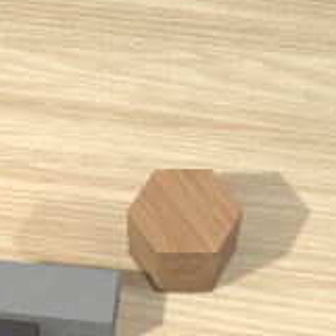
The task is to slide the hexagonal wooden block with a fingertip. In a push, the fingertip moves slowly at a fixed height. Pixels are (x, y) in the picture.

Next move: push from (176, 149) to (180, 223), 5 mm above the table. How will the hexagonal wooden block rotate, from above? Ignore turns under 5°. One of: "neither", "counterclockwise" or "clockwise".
neither
